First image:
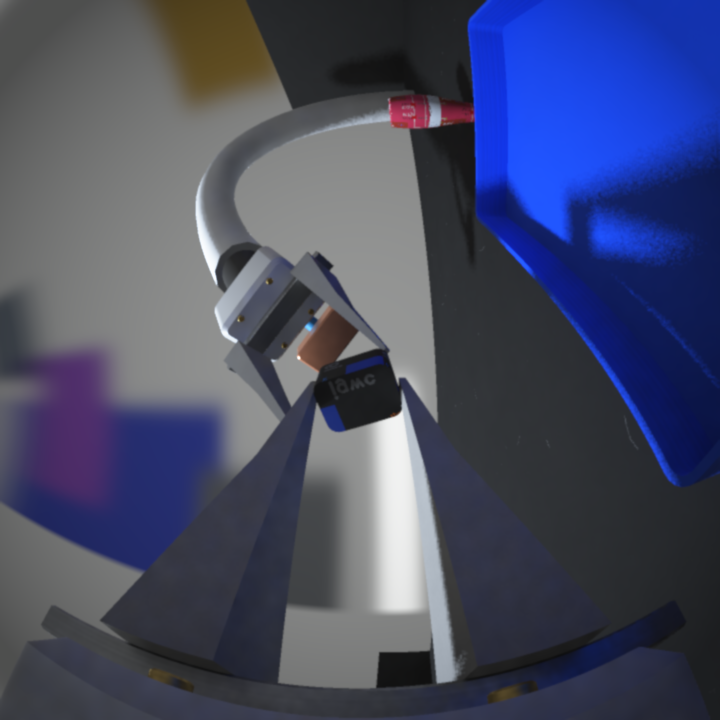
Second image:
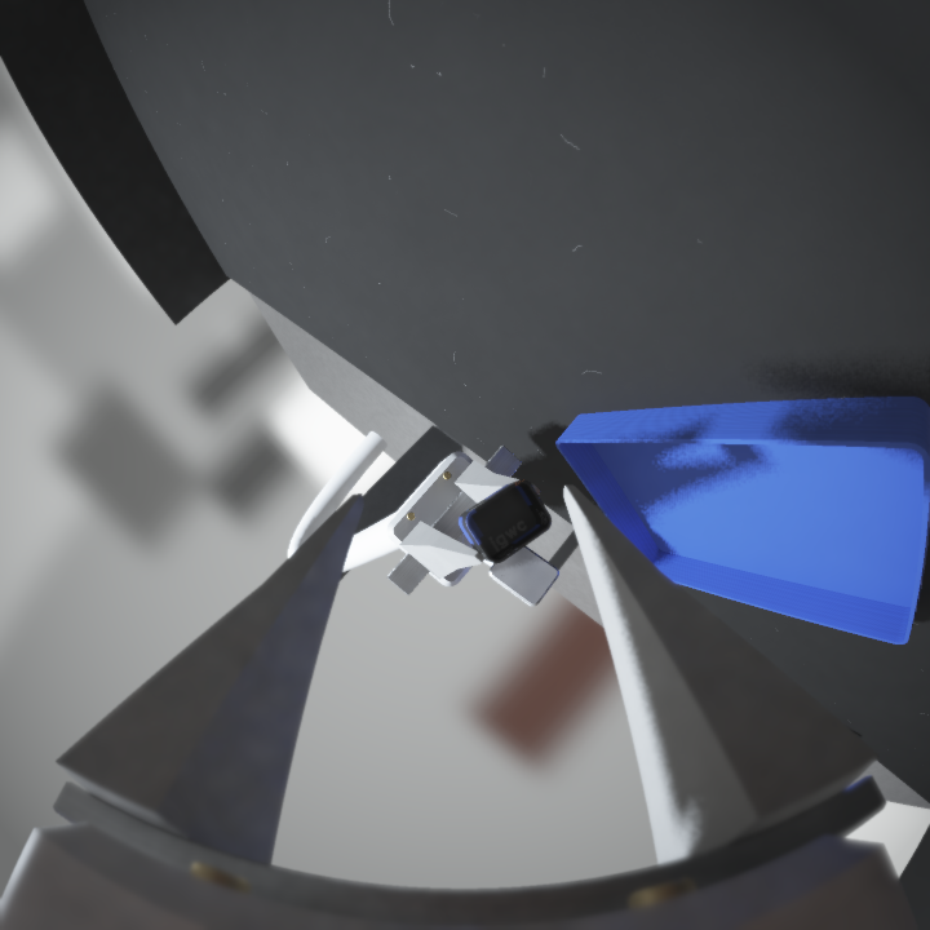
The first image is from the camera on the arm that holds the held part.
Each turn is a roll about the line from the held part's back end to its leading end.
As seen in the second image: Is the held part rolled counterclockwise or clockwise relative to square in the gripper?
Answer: clockwise
